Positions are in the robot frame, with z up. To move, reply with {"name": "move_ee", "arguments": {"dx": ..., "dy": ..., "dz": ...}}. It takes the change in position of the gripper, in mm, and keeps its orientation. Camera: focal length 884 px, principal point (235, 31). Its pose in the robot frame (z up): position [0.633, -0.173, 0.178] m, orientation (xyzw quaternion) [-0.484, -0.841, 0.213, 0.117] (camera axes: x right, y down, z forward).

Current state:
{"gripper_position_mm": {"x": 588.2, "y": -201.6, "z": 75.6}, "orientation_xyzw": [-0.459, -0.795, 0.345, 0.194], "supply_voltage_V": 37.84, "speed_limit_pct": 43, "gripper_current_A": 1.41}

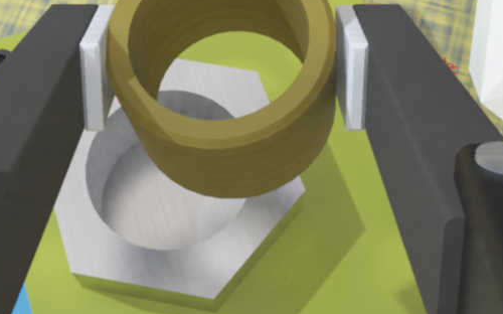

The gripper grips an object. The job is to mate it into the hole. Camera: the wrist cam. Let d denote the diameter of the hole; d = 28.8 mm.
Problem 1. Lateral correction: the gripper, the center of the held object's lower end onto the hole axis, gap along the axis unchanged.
{"name": "move_ee", "arguments": {"dx": 3.5, "dy": -11.4, "dz": 0.0}}
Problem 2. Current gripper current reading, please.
1.41 A
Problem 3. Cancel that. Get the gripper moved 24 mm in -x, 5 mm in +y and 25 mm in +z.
{"name": "move_ee", "arguments": {"dx": -24.0, "dy": 5.0, "dz": 25.0}}
